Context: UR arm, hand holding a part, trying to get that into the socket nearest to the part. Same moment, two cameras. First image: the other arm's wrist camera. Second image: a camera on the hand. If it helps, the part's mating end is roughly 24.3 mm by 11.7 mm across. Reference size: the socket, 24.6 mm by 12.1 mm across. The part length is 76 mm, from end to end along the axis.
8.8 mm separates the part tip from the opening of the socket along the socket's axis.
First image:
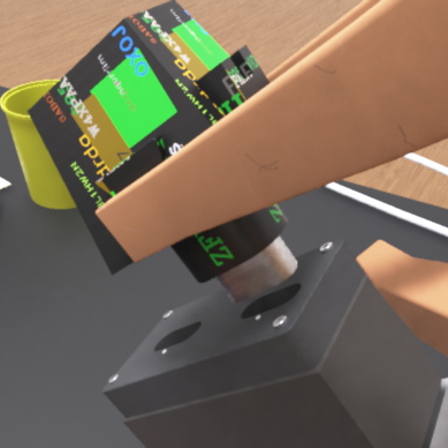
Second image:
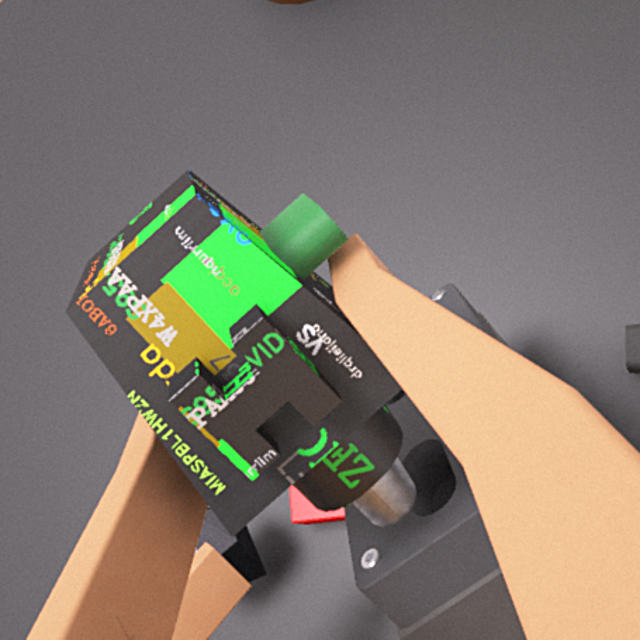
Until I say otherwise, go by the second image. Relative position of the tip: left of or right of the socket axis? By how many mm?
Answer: 8.4 mm left

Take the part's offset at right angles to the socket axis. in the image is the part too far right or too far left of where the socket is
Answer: too far left

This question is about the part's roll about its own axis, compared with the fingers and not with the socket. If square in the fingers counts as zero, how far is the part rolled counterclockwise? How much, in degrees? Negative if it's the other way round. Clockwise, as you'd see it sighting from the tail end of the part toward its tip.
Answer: 10

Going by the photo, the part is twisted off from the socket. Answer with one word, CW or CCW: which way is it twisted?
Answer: CCW

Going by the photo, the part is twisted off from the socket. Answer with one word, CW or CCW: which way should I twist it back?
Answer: CW

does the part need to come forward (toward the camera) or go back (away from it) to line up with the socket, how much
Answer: back, 6.1 mm

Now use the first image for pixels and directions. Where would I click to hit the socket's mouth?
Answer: (269, 301)

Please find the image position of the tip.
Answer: (265, 283)

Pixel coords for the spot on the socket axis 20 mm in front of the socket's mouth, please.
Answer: (233, 251)

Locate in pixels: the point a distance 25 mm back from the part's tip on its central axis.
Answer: (216, 215)

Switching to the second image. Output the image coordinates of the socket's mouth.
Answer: (427, 475)

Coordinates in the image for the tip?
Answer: (386, 488)

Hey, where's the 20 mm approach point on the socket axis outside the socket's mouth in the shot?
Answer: (371, 416)

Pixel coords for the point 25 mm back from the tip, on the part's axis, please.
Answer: (310, 411)

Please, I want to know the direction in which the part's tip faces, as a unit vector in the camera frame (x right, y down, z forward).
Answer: [0.66, 0.71, 0.27]

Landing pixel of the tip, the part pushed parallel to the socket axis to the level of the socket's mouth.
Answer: (411, 514)

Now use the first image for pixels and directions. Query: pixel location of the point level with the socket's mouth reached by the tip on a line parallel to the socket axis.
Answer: (281, 305)
